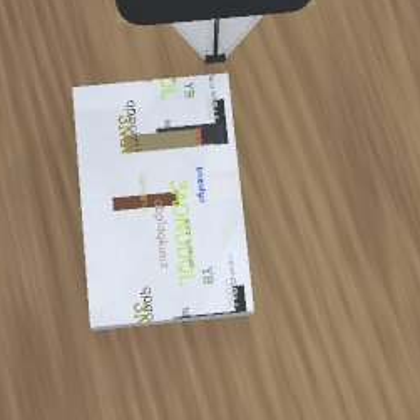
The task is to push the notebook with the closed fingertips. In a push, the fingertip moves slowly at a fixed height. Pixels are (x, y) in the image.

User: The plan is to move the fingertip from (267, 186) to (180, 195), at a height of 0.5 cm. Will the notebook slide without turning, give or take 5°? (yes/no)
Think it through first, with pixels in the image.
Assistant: In the image, it goes mostly left.
The center of mass is at (161, 199).
The push's line passes through the center of mass.
Pushing left, through the center of mass, slides it with almost no turn.
Answer: yes
